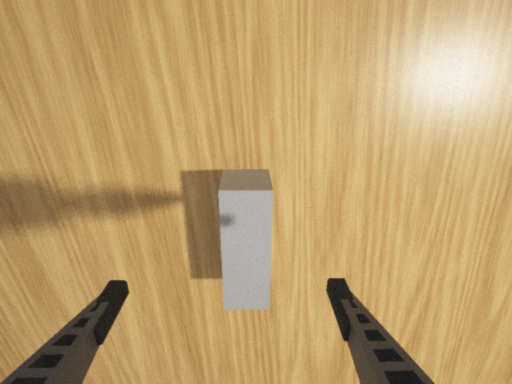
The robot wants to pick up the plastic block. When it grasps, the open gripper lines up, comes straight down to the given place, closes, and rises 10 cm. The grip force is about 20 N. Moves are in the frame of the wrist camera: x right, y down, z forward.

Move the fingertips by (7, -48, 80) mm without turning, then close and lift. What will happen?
It's held firmly, and lifts cleanly.
